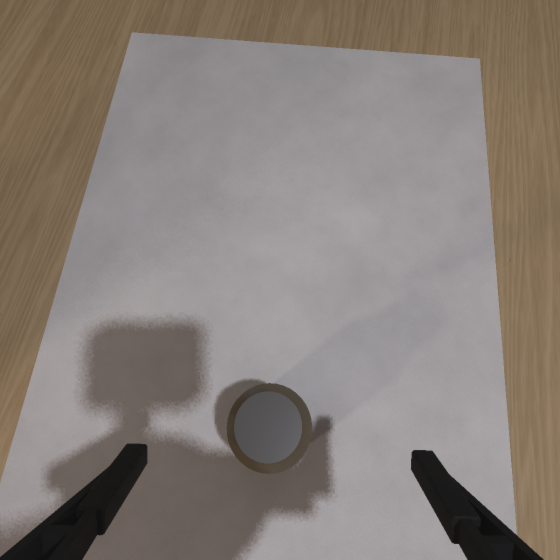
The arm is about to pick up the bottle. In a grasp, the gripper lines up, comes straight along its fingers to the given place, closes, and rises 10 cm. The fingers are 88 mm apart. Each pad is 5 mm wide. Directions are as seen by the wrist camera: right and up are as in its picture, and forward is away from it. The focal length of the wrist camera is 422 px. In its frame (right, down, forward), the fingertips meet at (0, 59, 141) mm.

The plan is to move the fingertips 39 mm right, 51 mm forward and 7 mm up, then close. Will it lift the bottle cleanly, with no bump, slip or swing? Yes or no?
No
